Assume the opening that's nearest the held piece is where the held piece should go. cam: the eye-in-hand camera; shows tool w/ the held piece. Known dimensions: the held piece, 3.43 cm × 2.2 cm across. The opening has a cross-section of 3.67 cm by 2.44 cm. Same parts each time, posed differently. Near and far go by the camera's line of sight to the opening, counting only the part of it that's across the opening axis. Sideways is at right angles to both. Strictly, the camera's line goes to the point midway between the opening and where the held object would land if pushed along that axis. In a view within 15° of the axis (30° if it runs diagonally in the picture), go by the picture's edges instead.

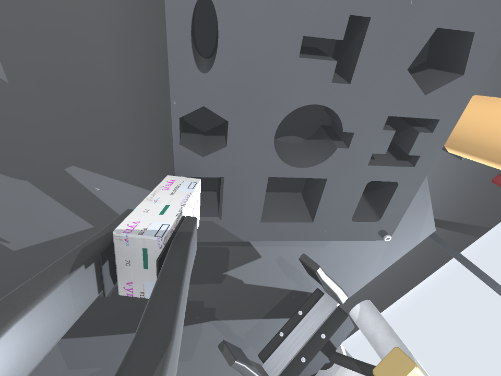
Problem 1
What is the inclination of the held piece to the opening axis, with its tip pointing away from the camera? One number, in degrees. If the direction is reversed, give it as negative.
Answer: 13
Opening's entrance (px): (202, 200)
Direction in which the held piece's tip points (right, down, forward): [0.06, -0.38, 0.92]

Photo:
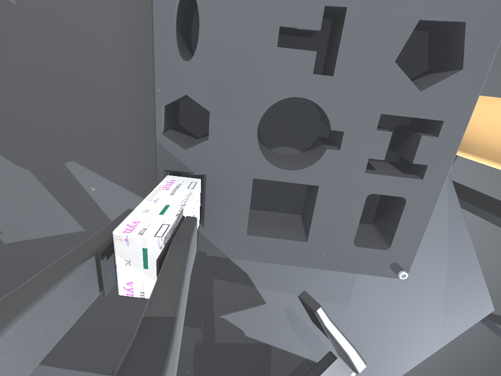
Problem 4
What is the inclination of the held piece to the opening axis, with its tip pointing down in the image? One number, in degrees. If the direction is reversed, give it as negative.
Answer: 0
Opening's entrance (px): (184, 200)
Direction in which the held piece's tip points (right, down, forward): [0.06, -0.38, 0.92]

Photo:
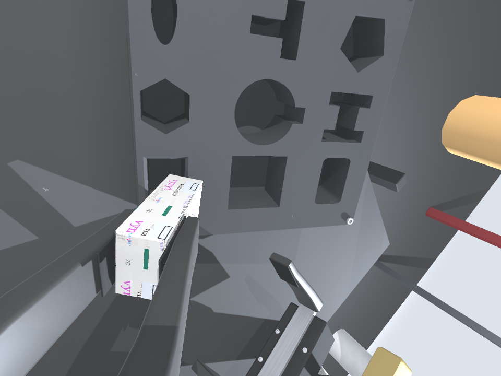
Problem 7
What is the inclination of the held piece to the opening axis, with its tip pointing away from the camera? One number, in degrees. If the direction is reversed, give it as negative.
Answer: 3
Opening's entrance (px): (166, 185)
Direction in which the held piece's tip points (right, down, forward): [0.06, -0.38, 0.92]

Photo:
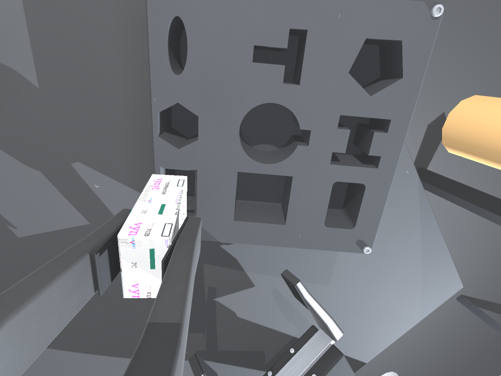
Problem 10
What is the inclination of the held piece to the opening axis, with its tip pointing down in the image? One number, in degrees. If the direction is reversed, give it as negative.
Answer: -1
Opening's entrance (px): (179, 192)
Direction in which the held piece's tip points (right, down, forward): [-0.11, -0.40, 0.91]

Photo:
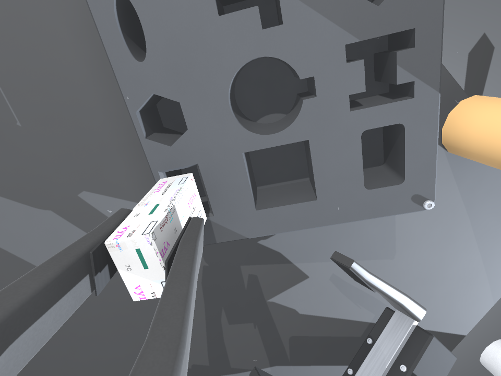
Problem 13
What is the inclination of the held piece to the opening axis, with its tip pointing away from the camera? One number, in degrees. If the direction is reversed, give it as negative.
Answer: 0
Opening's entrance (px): (186, 194)
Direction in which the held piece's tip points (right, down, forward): [0.05, -0.41, 0.91]
